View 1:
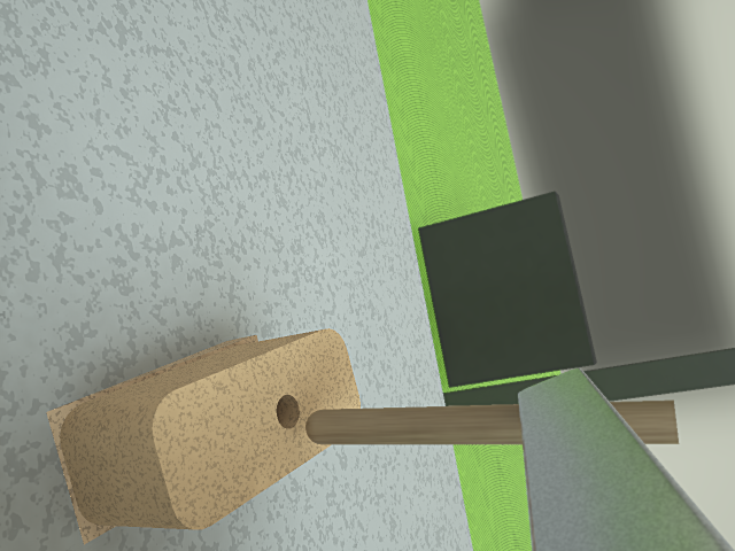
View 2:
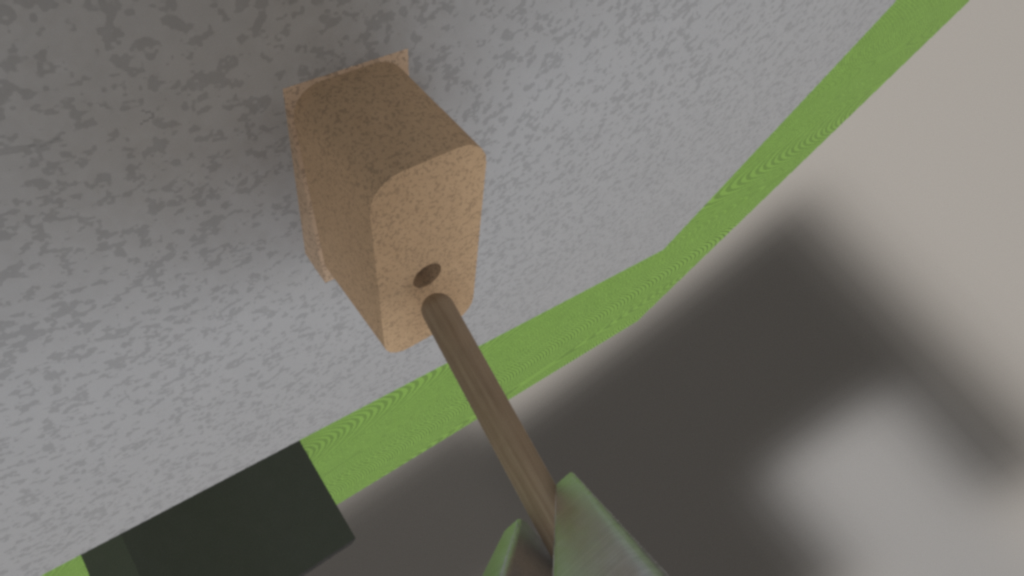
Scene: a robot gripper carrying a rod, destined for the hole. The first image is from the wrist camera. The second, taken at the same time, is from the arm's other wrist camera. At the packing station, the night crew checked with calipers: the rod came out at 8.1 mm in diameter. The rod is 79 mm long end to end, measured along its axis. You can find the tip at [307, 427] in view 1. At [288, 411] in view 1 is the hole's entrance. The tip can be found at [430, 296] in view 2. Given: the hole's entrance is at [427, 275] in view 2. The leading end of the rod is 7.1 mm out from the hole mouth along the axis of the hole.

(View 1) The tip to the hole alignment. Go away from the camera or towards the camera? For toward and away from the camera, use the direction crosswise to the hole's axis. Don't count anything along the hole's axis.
Away
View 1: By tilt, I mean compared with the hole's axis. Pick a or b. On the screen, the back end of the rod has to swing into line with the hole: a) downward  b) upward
b
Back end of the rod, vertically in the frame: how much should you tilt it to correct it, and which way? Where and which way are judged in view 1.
3°, up
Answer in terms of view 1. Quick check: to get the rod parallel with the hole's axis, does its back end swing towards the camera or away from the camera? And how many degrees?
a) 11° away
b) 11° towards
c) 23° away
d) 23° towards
b
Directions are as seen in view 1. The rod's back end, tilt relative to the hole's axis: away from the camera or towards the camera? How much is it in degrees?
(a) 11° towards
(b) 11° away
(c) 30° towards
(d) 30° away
b
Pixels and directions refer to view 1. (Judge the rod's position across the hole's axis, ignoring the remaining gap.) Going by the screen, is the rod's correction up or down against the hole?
The correction is up on the screen.
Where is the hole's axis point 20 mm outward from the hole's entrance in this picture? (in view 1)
[352, 405]
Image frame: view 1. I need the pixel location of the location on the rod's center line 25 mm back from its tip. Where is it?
[406, 425]
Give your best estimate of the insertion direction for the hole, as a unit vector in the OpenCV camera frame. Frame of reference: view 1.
[-0.81, 0.19, 0.56]
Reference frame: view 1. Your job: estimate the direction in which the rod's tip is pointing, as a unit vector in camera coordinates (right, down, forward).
[-0.91, 0.11, 0.41]
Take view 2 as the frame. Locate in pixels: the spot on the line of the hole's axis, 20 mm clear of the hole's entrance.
[473, 331]
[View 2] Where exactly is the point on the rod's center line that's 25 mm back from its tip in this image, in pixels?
[479, 385]
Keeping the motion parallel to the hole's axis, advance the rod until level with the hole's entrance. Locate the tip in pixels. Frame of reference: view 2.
[414, 276]
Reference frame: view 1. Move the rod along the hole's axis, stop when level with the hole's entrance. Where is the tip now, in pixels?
[286, 428]
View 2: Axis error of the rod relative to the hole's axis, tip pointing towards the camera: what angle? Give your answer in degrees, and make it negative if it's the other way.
7
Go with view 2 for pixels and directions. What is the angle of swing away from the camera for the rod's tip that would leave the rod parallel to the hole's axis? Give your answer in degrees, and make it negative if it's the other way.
7
